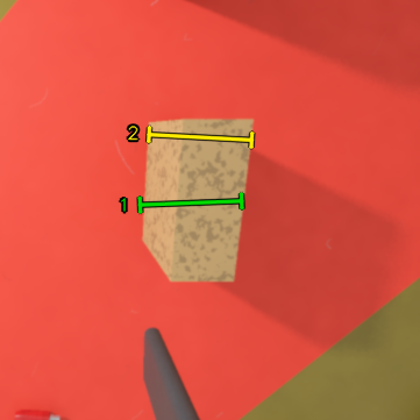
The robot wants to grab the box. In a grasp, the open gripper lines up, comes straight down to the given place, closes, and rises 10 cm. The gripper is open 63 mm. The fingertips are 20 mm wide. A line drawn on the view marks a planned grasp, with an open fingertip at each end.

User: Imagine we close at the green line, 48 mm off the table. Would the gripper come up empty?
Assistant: No.
